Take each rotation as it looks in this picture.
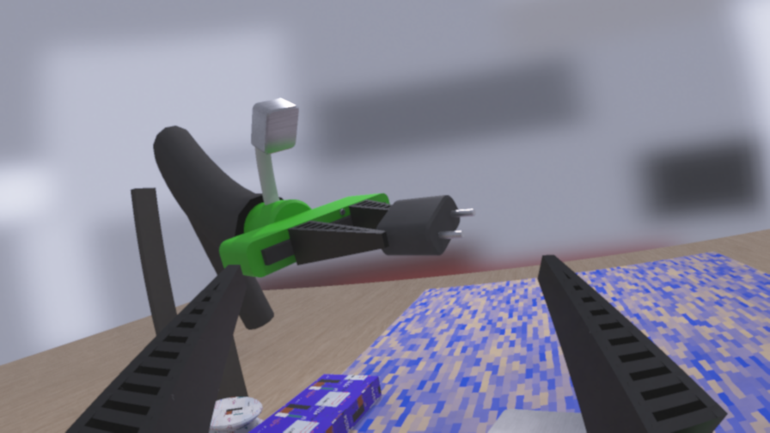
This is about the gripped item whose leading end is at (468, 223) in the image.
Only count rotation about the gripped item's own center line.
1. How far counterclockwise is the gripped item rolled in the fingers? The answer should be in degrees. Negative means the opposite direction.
25
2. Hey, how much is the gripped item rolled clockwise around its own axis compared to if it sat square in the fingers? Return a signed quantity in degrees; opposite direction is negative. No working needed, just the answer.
-25
